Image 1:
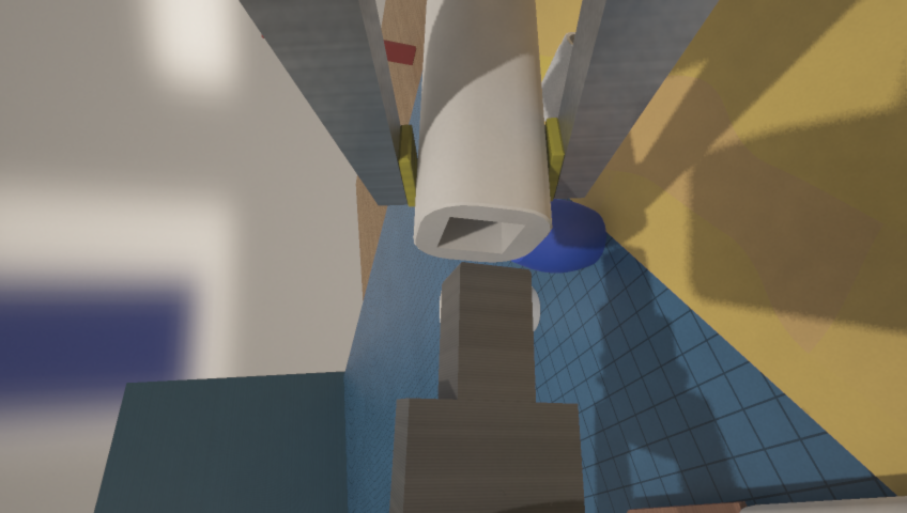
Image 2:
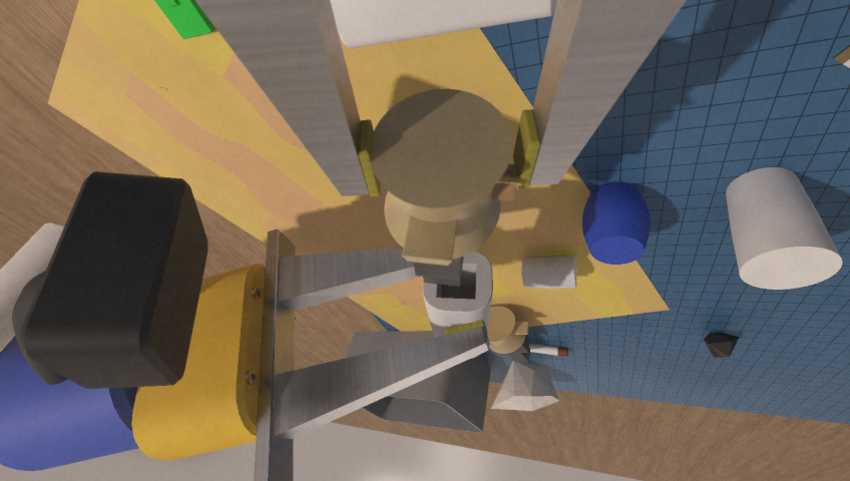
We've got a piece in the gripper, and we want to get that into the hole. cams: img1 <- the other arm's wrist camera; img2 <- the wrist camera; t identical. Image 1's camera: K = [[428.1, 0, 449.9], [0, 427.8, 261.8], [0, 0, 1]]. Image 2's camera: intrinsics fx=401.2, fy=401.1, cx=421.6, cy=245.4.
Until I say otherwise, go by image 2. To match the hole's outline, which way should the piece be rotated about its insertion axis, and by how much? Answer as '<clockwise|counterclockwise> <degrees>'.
counterclockwise 4
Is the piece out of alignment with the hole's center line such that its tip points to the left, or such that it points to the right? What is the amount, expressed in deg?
2 degrees left
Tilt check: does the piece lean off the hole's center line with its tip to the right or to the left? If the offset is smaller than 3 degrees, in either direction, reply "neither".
neither
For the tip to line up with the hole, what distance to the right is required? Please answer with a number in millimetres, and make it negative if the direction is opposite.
+3.9
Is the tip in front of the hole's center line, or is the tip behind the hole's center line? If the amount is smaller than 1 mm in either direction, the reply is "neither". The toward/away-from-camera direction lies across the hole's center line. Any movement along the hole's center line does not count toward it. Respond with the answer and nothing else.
neither
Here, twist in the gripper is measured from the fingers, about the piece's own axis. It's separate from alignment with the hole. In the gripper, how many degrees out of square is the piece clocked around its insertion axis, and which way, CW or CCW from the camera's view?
10° CW
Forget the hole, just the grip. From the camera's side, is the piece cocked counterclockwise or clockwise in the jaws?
clockwise
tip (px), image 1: (484, 275)
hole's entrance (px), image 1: (478, 237)
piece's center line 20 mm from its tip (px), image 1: (483, 396)
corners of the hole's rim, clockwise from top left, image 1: (449, 216), (525, 225), (502, 253), (436, 247)
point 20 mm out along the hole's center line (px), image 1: (478, 342)
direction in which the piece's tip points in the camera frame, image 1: [0.03, -0.95, 0.33]
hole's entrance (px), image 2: (456, 280)
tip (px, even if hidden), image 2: (444, 268)
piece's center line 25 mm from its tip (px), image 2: (443, 230)
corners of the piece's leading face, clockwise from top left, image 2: (429, 252), (462, 255), (459, 286), (424, 282)
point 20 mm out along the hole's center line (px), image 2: (454, 253)
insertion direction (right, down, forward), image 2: [0.10, 0.49, 0.87]
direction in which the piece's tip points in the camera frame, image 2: [0.06, 0.49, 0.87]
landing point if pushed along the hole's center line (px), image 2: (445, 280)
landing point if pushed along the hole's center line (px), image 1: (483, 228)
